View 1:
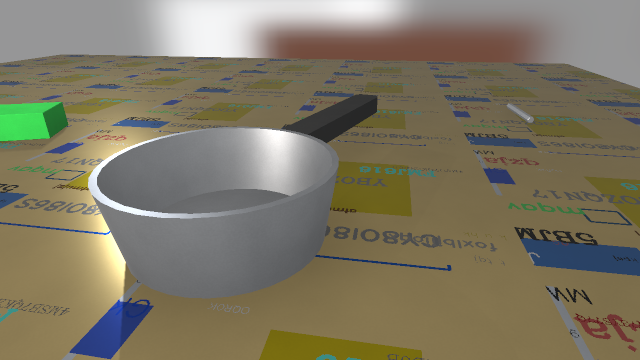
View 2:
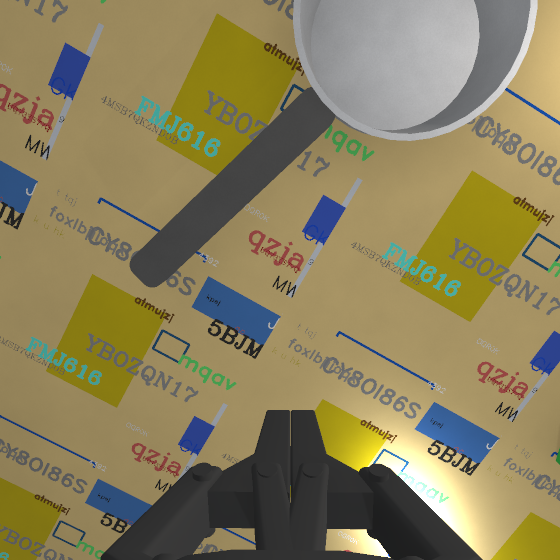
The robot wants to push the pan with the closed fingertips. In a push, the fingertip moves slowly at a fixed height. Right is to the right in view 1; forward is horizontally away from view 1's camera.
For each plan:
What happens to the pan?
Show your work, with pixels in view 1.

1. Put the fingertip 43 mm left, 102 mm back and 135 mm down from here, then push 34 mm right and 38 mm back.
Center of mass: (242, 196)
Path: (190, 154) to (227, 176)
Looking along the push, its line passes 2 mm left of the center of mass.
That leaves almost no lever to turn it.
Answer: It slides along with almost no turn.
